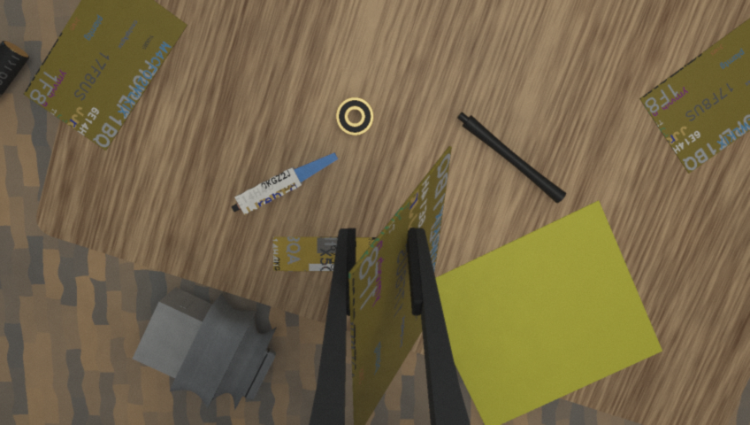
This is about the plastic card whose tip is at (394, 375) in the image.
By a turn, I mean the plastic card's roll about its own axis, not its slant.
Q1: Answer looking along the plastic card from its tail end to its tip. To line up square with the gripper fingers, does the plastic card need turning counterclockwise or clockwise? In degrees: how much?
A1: 31 deg counterclockwise
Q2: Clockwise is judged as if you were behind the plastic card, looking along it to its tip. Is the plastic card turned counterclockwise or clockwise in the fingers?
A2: Clockwise
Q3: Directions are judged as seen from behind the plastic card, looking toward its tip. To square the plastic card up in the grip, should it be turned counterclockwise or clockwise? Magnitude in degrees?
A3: 31 deg counterclockwise
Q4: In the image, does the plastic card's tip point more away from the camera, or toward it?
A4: Away
